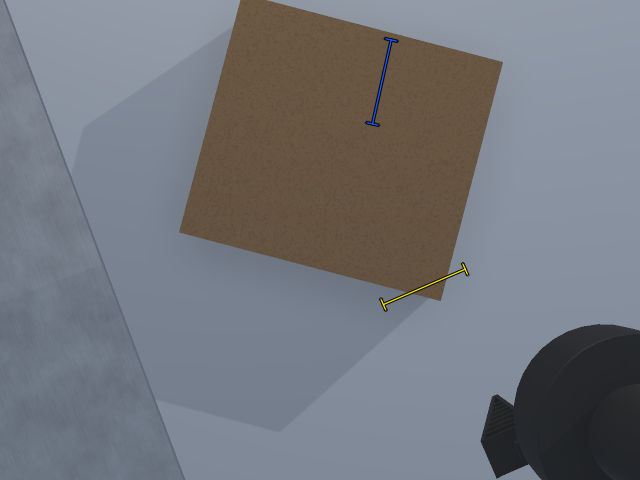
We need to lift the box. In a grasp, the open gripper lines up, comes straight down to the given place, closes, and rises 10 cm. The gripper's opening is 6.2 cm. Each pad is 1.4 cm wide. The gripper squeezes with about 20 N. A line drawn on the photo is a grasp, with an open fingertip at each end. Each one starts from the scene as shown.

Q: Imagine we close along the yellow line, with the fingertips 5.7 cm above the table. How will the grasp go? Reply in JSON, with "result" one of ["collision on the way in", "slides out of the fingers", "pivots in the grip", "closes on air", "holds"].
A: {"result": "slides out of the fingers"}

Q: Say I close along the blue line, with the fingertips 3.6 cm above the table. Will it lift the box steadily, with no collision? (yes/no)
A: no

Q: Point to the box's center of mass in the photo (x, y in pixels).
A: [340, 151]
